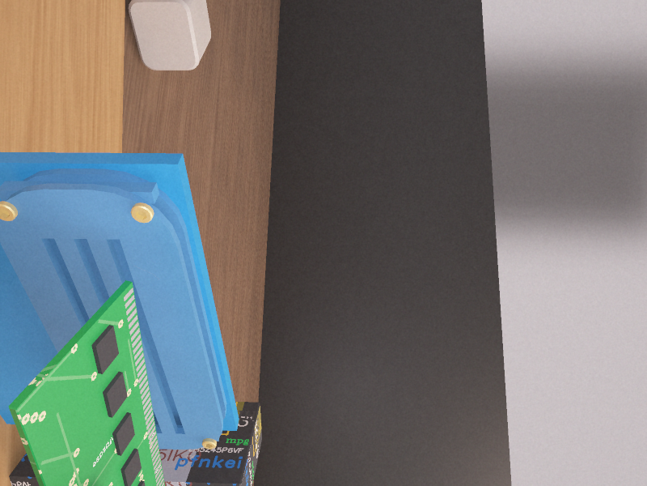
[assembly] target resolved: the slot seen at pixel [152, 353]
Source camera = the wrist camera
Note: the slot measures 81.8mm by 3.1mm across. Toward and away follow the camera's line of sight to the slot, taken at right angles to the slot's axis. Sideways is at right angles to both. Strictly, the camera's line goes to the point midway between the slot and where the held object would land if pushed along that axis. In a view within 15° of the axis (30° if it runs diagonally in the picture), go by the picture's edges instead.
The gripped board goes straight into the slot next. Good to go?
No. Swing the gripped board's rear end 14 deg right, pivoting on its leading end. Roll it 4 deg counterclockwise, as seen from its rear end. Move the gripped board 3.2 mm left and 2.0 mm towards the camera. Then push it straight in.
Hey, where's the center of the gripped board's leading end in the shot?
(149, 401)
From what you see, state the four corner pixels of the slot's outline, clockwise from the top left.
(106, 240), (120, 241), (184, 433), (175, 432)
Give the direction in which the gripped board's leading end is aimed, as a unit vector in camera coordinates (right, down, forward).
[0.25, -0.53, 0.81]
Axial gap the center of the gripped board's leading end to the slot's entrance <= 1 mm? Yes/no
no
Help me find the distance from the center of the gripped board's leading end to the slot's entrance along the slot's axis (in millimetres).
12.9
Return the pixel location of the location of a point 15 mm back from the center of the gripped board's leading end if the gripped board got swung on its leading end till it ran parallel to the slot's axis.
(131, 456)
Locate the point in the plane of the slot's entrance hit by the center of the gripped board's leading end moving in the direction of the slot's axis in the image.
(162, 361)
